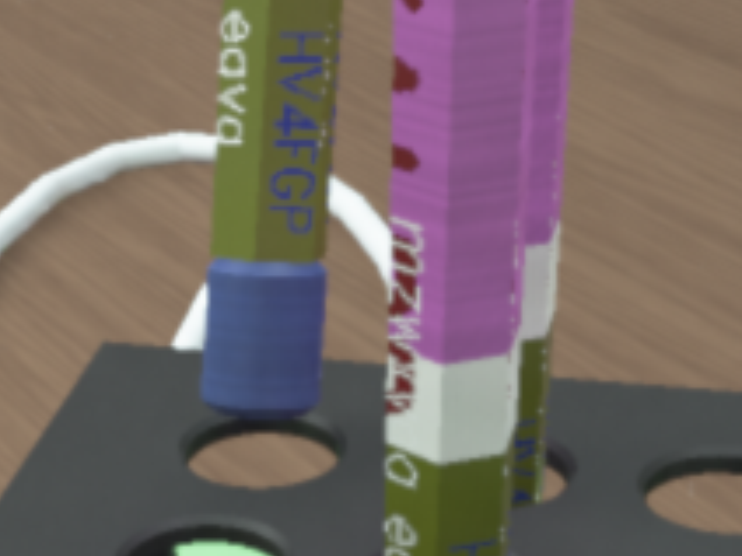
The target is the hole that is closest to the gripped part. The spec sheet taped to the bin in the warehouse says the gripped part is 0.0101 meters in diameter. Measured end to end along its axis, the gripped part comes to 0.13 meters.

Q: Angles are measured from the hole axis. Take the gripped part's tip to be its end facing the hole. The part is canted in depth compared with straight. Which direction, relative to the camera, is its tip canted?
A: Toward the camera
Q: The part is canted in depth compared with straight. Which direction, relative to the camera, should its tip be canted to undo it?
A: Away from the camera
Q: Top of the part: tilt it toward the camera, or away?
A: Toward
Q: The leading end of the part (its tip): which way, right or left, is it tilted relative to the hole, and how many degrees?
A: Left, 4°
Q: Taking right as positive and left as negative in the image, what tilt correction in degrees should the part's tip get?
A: 4°
